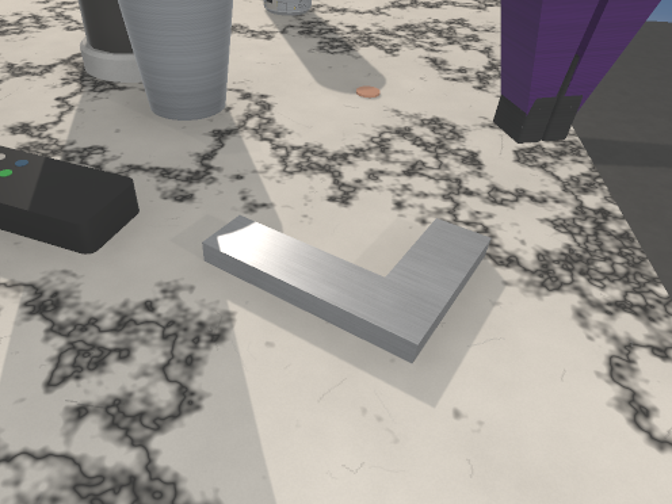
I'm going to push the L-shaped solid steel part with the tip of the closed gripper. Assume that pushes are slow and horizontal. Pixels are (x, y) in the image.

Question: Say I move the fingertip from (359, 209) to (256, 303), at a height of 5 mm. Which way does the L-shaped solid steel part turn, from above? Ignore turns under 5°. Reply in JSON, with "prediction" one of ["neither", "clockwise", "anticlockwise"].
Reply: {"prediction": "anticlockwise"}
